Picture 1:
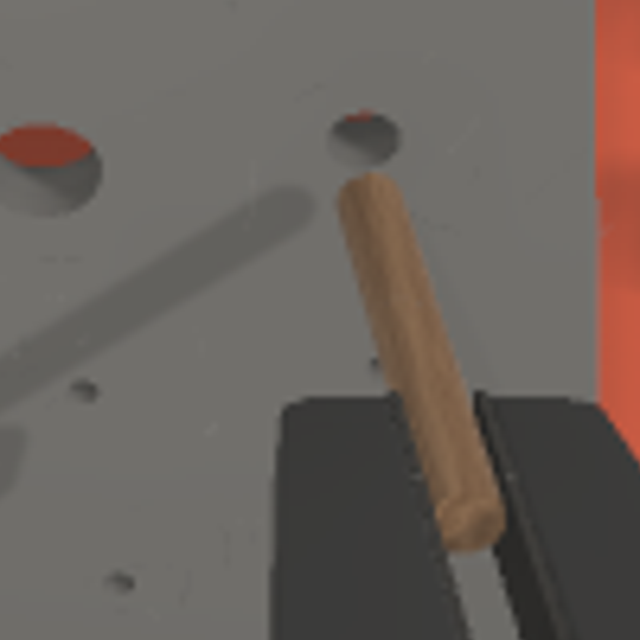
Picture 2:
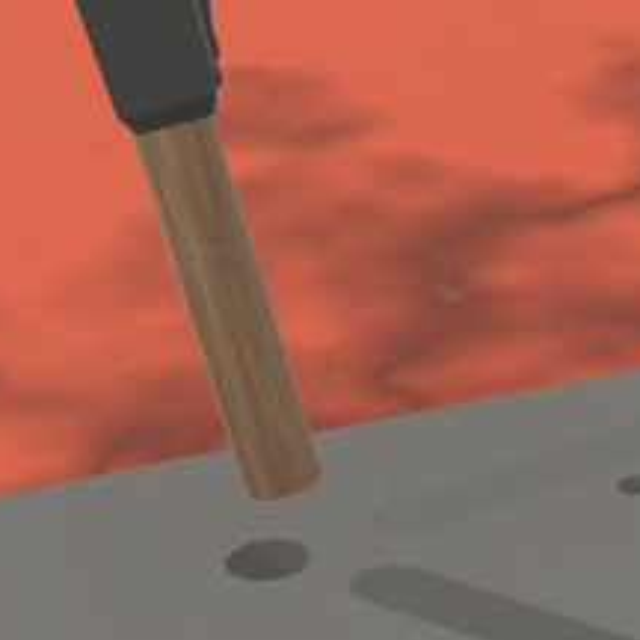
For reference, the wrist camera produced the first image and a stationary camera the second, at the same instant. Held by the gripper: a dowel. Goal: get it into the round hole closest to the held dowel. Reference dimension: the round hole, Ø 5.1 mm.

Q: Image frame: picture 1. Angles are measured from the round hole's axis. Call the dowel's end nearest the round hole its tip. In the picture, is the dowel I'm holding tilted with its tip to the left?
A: Yes
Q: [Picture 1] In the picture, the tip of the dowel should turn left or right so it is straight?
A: right
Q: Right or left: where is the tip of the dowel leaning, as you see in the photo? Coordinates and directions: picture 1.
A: left
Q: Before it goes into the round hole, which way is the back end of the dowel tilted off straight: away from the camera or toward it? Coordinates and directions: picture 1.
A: The back end is tilted 8° toward the camera.
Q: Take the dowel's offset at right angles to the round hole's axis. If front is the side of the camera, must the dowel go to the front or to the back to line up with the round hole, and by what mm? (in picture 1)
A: To the front, 1.4 mm.
